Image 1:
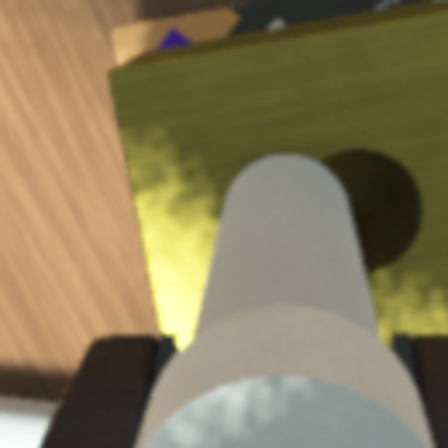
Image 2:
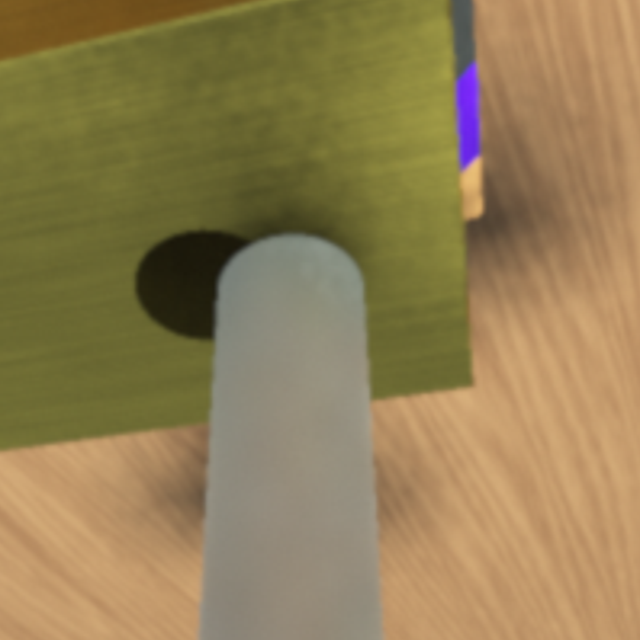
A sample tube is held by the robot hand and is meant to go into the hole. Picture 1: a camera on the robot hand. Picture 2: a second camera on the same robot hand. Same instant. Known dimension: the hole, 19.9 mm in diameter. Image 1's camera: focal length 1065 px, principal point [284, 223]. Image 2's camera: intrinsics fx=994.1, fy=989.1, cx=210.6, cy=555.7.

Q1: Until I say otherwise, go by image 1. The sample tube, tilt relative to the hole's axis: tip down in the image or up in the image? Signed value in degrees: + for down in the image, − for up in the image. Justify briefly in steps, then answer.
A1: Tip at [286, 214]
50 mm back along its center line: [285, 323]
If it were straight, that would be at [286, 314]
The difference has a component of 9.0 px down in the image
At about 8.8 px/mm, that's 9.0 / 8.8 = 1.0 mm
Its back end leans asin(1.0 / 50) = 1° that way, so its tip points up in the image
Answer: -1

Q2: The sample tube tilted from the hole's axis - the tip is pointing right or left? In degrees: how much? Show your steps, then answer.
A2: Tip at [286, 214]
50 mm back along its center line: [285, 323]
If it were straight, that would be at [286, 314]
The difference has a component of 0.7 px left
At about 9.22 px/mm, that's 0.7 / 9.22 = 0.1 mm
Its back end leans asin(0.1 / 50) = 0° that way
Answer: 0°
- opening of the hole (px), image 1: [358, 212]
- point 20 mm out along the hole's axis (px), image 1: [368, 243]
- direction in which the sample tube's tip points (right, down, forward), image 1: [0.00, -0.24, 0.97]
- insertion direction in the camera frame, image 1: [0.00, -0.22, 0.97]
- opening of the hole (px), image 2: [207, 288]
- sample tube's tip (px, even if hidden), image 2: [290, 289]
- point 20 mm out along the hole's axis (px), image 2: [200, 400]
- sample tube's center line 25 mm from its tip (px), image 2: [290, 430]
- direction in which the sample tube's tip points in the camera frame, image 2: [0.04, -0.83, 0.55]
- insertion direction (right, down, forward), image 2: [0.04, -0.84, 0.53]
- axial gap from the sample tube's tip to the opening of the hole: 0.9 mm
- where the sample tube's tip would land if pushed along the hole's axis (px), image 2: [290, 284]
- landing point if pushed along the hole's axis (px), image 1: [286, 213]
